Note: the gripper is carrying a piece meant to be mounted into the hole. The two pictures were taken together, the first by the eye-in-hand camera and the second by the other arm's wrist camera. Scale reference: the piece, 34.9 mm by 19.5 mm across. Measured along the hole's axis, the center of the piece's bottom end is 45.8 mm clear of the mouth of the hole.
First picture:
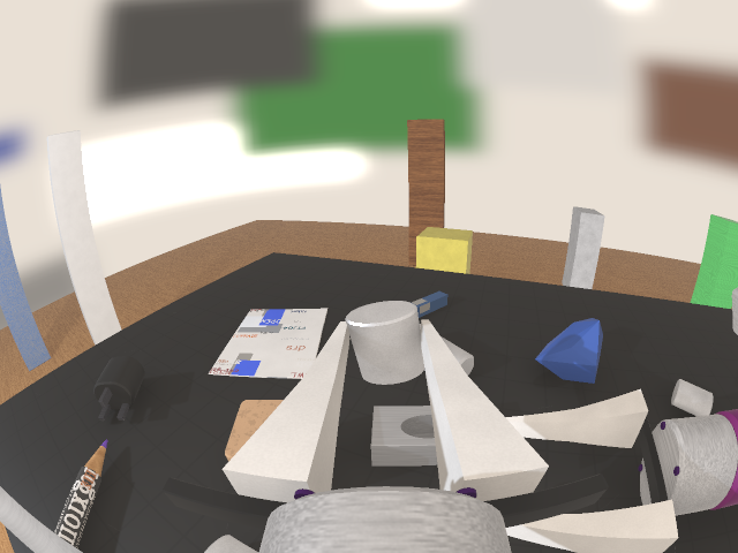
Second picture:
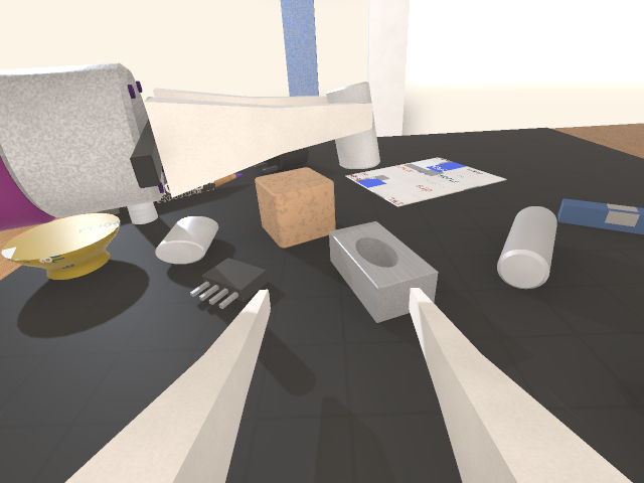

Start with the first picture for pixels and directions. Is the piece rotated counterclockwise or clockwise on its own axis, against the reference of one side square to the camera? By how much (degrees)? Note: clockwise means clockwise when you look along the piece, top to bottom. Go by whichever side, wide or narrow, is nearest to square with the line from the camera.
clockwise, 6.4°

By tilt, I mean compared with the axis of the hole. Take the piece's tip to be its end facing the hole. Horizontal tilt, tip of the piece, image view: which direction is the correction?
Left

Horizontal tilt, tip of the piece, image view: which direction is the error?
Right

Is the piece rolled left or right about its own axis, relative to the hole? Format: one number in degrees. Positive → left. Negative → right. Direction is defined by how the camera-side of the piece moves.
-1.4

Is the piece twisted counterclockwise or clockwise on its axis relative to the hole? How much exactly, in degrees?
counterclockwise, 1.4°

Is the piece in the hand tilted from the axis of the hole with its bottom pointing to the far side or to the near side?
far side

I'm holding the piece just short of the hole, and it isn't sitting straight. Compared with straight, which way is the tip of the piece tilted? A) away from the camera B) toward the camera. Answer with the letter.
A
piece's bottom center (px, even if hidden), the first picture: (393, 372)
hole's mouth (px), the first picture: (428, 426)
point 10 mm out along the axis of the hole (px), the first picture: (430, 415)
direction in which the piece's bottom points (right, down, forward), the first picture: [0.19, 0.87, 0.45]
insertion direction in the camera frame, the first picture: [0.03, 0.93, 0.37]
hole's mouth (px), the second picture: (376, 251)
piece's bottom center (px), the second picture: (359, 164)
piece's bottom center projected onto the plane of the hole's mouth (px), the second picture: (359, 234)
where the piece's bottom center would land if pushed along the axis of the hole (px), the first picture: (392, 426)
